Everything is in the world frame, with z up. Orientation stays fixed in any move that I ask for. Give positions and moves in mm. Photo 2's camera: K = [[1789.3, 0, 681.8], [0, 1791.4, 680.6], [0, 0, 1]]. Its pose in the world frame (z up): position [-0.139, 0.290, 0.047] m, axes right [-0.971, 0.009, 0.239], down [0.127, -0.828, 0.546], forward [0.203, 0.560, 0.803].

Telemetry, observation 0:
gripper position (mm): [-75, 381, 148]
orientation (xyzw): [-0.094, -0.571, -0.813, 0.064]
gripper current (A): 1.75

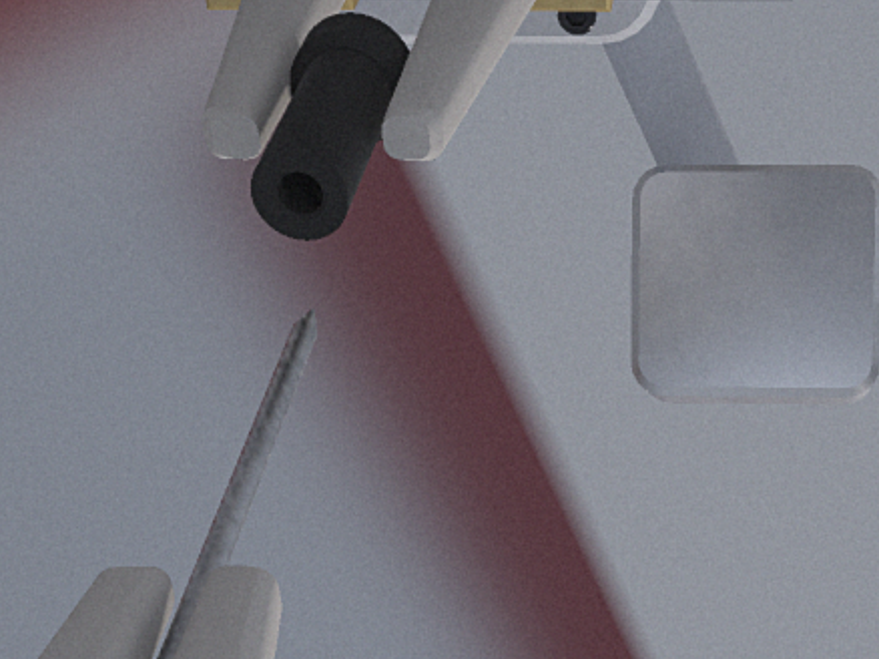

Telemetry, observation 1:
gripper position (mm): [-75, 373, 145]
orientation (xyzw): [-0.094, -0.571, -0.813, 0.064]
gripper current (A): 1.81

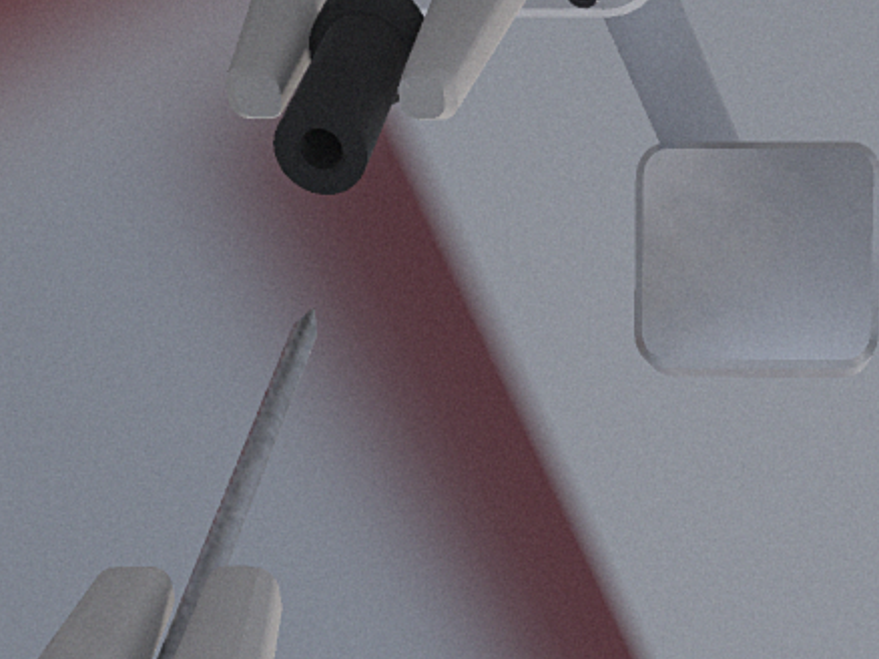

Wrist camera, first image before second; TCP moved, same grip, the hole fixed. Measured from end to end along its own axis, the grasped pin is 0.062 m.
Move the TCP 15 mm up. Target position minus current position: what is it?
[0, 0, 15]
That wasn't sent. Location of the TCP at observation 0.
[-75, 381, 148]
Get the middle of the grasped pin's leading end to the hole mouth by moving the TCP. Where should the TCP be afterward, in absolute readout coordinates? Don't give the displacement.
[-77, 386, 138]
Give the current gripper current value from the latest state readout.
1.81 A
